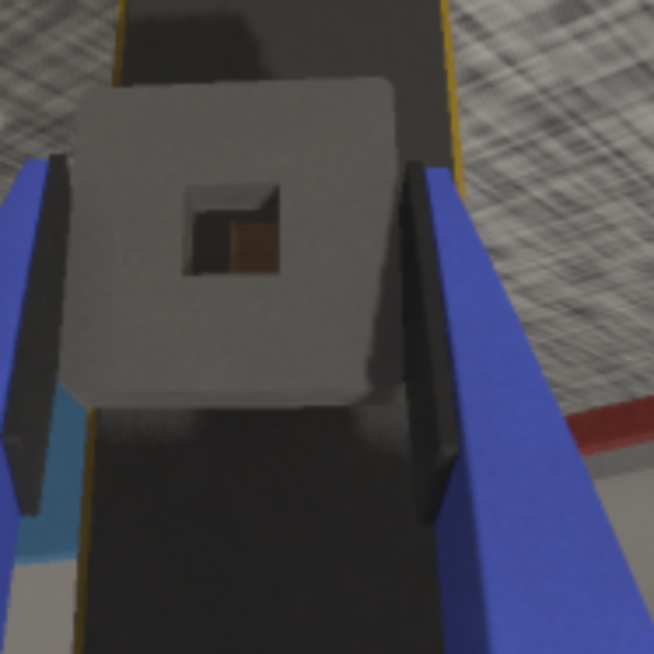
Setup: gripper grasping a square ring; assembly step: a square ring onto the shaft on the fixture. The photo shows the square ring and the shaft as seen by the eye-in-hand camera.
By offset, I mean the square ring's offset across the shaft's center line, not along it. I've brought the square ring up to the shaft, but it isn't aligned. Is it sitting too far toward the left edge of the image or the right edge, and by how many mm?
The left edge, 4 mm
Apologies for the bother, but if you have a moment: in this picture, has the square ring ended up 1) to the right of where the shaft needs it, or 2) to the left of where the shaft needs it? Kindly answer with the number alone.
2
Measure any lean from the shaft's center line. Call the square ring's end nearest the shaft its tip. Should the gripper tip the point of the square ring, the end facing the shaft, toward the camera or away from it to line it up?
Toward the camera
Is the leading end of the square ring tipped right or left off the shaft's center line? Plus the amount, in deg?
5 degrees right
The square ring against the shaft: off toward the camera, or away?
toward the camera
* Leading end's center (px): (238, 252)
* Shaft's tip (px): (271, 258)
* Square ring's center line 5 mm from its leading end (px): (233, 236)
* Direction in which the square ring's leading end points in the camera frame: [0.13, 0.41, 0.90]
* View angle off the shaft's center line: 24 degrees
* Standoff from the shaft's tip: 10 mm
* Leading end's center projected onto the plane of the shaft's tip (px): (240, 284)
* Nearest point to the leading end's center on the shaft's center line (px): (271, 224)
